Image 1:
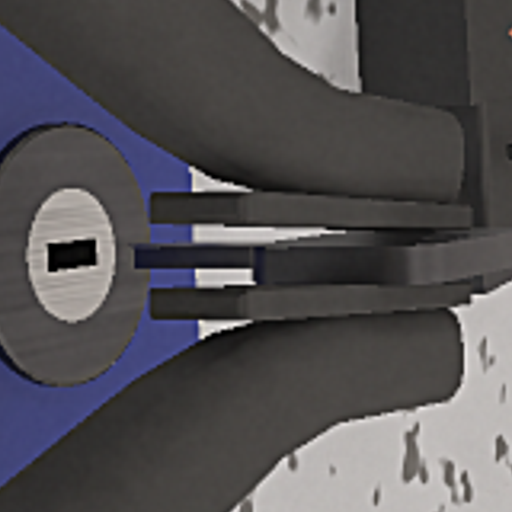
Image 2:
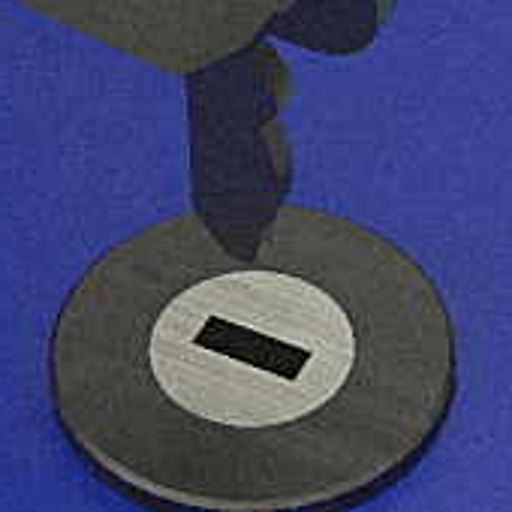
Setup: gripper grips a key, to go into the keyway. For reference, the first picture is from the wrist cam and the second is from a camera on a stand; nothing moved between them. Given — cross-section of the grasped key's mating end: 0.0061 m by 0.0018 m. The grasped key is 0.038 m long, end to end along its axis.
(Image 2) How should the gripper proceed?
It's lined up and straight, so slide it straight in.
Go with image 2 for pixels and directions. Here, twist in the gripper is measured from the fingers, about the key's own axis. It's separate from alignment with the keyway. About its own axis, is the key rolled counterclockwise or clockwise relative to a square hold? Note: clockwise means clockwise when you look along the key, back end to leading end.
counterclockwise
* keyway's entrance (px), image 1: (72, 254)
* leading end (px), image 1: (133, 254)
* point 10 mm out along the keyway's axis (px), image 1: (143, 254)
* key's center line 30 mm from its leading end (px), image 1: (396, 254)
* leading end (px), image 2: (248, 249)
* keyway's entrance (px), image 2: (251, 348)
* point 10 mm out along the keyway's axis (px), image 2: (247, 234)
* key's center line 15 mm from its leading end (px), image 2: (240, 67)
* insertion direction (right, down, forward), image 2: [0.01, 0.63, 0.77]
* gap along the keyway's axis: 9 mm
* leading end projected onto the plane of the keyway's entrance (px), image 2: (252, 348)
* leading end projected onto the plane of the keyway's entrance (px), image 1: (72, 254)
